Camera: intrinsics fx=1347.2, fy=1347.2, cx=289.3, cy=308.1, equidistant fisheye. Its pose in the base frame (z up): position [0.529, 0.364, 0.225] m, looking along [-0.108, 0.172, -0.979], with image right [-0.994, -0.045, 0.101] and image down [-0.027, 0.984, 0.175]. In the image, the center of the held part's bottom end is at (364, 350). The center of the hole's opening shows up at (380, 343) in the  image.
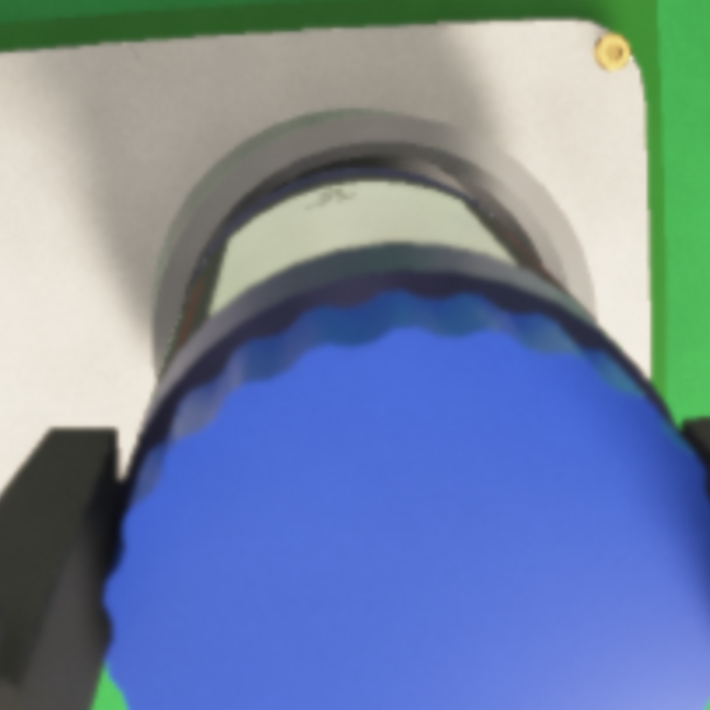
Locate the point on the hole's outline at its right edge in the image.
(560, 339)
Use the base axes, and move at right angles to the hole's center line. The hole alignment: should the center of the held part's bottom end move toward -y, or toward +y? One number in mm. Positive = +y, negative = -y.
0
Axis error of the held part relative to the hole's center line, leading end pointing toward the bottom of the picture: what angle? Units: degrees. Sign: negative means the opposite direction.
-2.4
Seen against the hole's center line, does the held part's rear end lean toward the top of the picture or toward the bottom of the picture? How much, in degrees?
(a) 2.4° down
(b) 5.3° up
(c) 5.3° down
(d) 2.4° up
a
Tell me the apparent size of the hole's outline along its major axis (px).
372 px
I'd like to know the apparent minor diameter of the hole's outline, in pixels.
357 px
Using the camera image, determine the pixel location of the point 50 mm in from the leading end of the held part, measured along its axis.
(392, 477)
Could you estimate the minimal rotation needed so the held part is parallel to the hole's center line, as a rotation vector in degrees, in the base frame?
[3, -6, 0]
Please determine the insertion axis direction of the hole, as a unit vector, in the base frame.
[0.00, 0.00, -1.00]
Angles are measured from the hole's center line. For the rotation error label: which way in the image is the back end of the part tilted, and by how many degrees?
Left, 5.8°
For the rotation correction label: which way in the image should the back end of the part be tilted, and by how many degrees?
Right, 5.8°
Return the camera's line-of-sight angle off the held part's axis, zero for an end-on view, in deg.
14.6°
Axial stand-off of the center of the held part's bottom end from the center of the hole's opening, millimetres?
3 mm
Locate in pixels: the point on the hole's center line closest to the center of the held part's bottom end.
(384, 347)
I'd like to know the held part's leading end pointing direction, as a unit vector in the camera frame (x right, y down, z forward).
[0.00, -0.22, 0.98]
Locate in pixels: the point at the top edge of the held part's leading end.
(366, 181)
